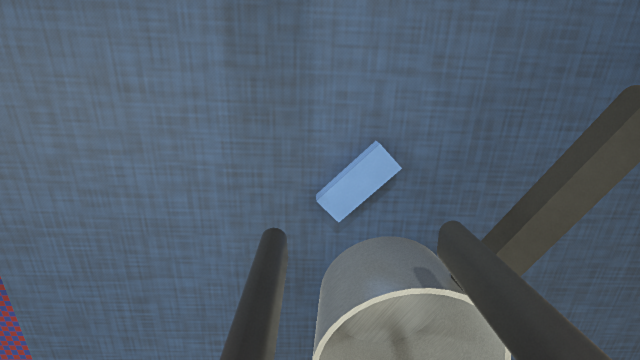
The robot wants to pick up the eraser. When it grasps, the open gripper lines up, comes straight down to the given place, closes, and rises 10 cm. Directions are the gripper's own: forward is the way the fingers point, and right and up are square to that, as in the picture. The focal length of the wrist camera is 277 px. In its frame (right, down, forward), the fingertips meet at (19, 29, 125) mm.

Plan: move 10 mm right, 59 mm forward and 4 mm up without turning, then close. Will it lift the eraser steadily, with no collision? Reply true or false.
false

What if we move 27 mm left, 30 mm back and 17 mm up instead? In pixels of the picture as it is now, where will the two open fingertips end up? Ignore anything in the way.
(192, 254) and (399, 245)

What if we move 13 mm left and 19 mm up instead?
(254, 209) and (413, 203)

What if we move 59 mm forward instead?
(295, 198) and (398, 194)
